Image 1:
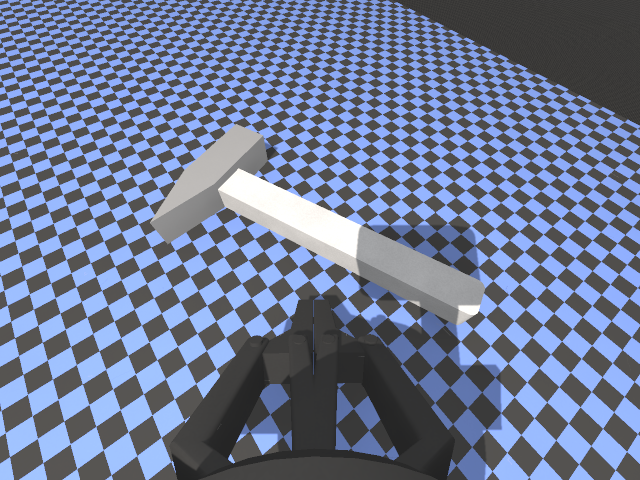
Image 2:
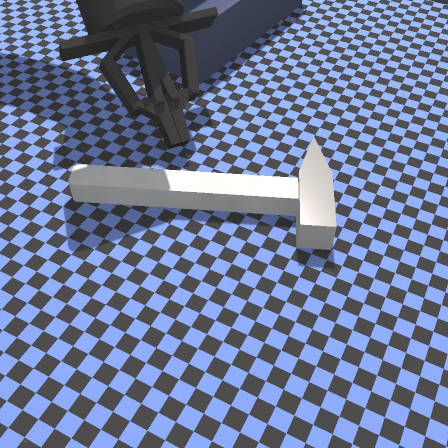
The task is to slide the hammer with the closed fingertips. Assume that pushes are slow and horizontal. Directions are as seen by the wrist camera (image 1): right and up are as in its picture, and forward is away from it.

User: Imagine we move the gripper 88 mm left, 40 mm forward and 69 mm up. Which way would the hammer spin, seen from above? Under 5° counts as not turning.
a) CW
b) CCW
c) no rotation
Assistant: a
